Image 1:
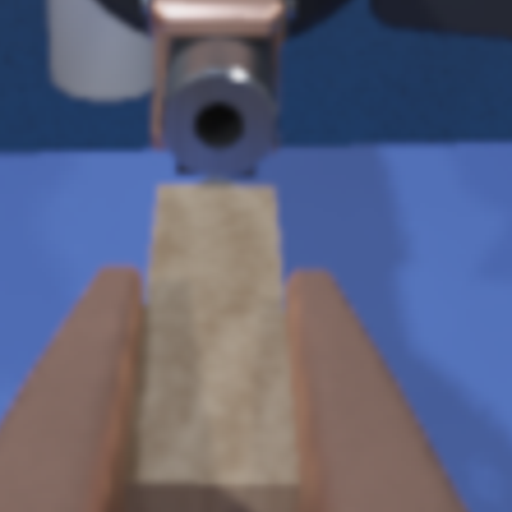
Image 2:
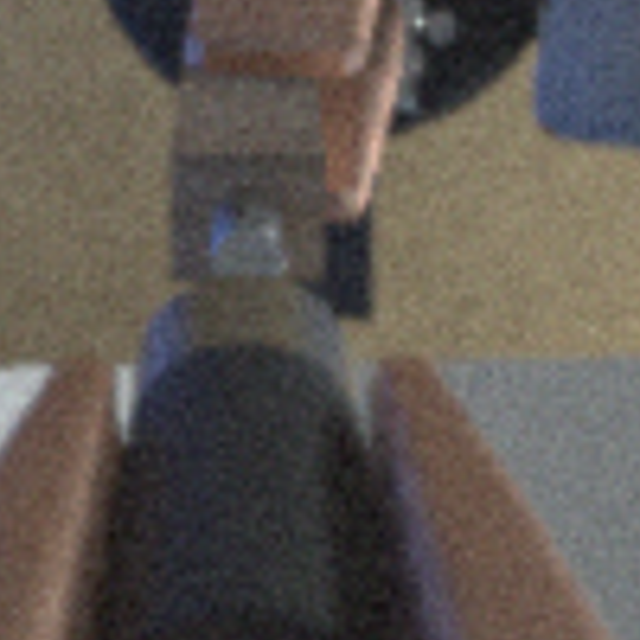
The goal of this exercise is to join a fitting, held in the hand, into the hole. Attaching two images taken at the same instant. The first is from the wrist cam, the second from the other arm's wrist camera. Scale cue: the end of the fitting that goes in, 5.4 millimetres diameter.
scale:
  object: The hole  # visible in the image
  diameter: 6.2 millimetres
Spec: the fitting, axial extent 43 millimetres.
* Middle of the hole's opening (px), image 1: (218, 125)
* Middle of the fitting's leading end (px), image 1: (215, 198)
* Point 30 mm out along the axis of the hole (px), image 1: (216, 285)
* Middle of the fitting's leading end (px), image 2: (246, 262)
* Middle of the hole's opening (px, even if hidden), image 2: (244, 372)
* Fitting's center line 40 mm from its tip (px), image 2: (248, 83)
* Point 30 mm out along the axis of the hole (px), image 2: (244, 185)
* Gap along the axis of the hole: 16.0 mm
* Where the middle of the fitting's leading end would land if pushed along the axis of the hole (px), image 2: (247, 375)
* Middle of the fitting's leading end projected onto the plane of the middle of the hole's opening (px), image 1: (217, 124)

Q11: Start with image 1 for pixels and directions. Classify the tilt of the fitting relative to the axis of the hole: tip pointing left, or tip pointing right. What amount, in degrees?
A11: 0°

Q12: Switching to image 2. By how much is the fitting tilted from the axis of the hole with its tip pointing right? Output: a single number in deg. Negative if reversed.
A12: 0
